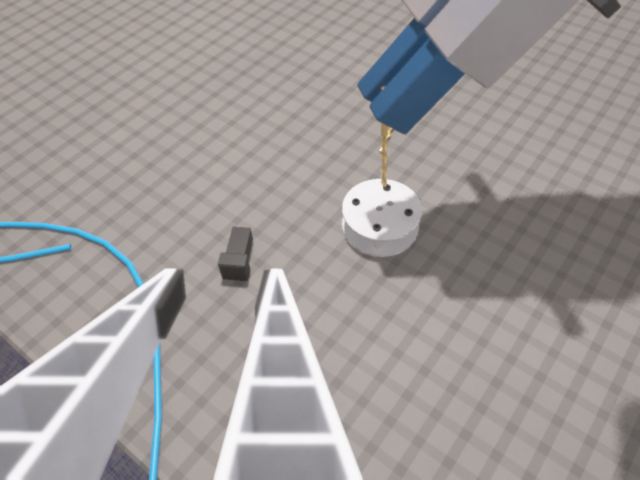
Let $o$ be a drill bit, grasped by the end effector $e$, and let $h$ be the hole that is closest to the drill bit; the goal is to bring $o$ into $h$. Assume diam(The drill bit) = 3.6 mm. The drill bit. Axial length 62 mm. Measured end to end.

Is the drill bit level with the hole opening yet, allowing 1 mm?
no
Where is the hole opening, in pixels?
[379, 208]
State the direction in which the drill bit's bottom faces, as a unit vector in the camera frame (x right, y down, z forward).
[0.07, 0.69, 0.72]
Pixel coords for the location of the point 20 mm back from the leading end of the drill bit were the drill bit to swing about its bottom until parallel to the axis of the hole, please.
[386, 160]
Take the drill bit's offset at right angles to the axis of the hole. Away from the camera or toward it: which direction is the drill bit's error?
Toward the camera.
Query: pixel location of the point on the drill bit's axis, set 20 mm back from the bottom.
[384, 157]
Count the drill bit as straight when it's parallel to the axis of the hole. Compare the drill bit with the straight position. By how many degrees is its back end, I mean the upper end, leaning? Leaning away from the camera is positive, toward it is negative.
+7°
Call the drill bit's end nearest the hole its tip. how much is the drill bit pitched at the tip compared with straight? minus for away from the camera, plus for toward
+7°
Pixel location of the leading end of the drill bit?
[383, 185]
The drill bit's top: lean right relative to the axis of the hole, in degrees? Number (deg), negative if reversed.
-4
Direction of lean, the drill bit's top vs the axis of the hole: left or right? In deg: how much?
4° left
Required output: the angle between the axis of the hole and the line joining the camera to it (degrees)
40
